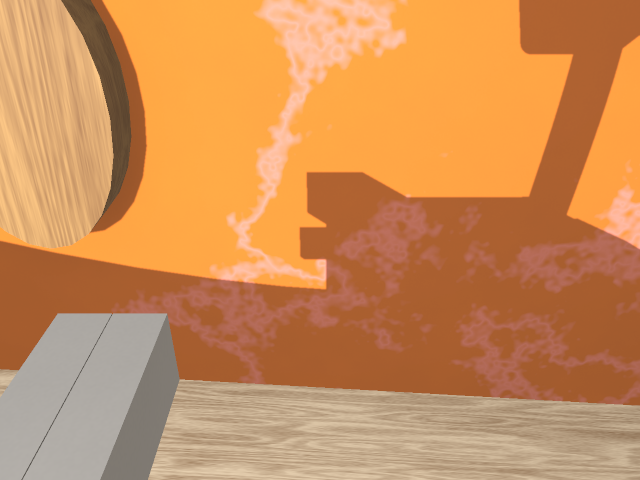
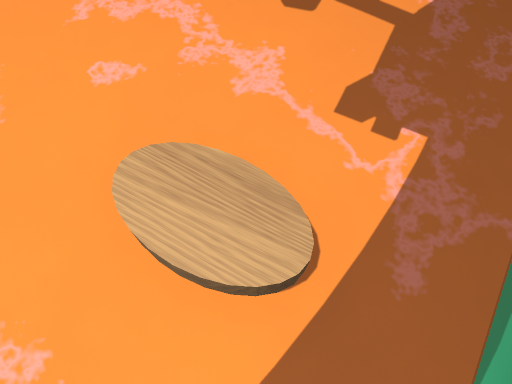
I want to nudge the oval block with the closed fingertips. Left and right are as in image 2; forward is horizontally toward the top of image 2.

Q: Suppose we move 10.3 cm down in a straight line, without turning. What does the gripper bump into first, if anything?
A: Nothing
